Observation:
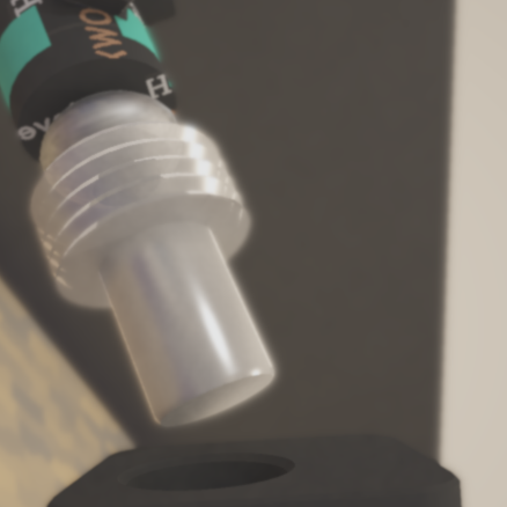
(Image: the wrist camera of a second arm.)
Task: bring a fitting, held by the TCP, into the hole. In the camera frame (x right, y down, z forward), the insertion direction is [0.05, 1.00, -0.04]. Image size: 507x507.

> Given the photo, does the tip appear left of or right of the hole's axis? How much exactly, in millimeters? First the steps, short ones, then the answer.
Tip at [218, 401], hole at [207, 469]
Gap along the axis ≈ 7.1 mm
Pushed straight in, it lands at [221, 459]
Its miss has a component of 13.7 px right
Scale that way ≈ 8.49 px/mm
Offset = 13.7 / 8.49 = 1.6 mm
Answer: 1.6 mm right
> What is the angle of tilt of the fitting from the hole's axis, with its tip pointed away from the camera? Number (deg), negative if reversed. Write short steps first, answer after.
If it were straight, the fitting would be seen about 85° from end-on
It's seen about 101° from end-on
Its rear end leans 101 - 85 = 16° away from the camera, so its tip points towards the camera
Answer: -16
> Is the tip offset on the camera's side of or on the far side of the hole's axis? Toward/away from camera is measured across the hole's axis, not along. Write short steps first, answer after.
Tip at [218, 401], hole at [207, 469]
Gap along the axis ≈ 7.1 mm
Pushed straight in, it lands at [221, 459]
Its miss has a component of 8.7 px away from the camera
Scale that way ≈ 1.6 px/mm
Offset = 8.7 / 1.6 = 5.4 mm
Answer: Far side
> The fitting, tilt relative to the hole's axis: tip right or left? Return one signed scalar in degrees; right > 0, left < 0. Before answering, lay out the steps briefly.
Tip at [218, 401]
50 mm back along its center line: [89, 93]
If it were straight, that would be at [198, 7]
The difference has a component of 122.0 px left
At about 7.4 px/mm, that's 122.0 / 7.4 = 16.5 mm
Its rear end leans asin(16.5 / 50) = 19° that way, so its tip points right
Answer: +19
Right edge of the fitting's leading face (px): [273, 378]
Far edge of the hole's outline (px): [207, 455]
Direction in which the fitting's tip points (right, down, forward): [0.40, 0.87, -0.28]
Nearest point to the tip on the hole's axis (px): [204, 406]
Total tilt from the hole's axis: 26°
